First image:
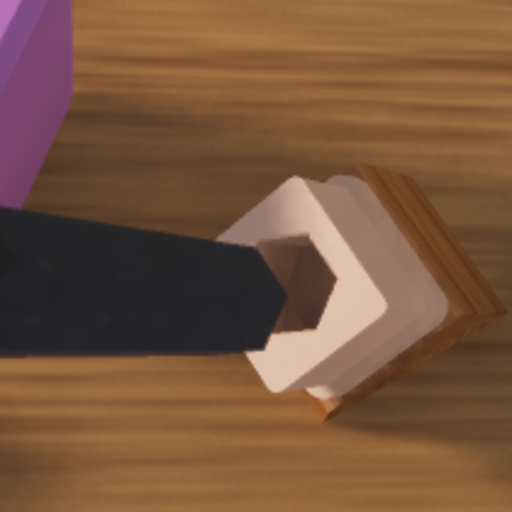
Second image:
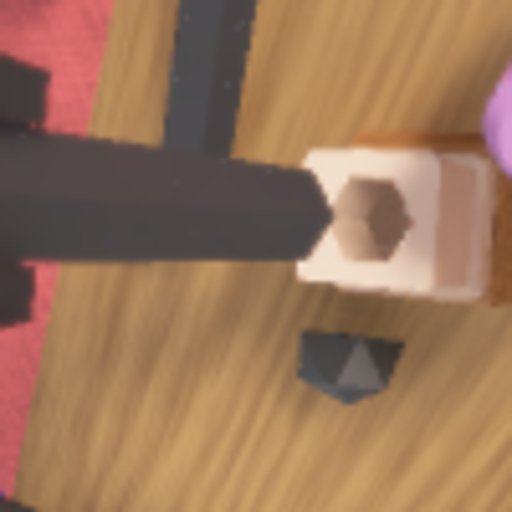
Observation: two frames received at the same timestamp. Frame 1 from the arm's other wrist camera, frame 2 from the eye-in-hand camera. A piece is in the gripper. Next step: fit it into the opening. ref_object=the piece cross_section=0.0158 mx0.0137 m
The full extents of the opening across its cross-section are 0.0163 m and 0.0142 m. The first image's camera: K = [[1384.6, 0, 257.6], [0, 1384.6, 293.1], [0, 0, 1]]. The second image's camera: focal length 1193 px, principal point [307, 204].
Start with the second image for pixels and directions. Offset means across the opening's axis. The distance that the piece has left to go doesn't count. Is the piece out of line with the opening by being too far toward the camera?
No
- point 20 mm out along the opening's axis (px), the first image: [228, 282]
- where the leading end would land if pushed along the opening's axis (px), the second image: [348, 219]
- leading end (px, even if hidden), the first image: [236, 302]
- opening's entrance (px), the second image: [367, 219]
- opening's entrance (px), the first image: [285, 284]
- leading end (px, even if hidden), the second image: [291, 213]
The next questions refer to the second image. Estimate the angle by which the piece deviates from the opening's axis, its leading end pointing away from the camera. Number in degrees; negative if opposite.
1
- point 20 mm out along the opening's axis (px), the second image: [317, 214]
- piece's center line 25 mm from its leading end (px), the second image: [212, 208]
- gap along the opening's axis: 2.21 cm
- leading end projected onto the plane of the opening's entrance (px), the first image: [299, 302]
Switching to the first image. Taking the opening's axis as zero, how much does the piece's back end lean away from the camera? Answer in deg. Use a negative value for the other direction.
0
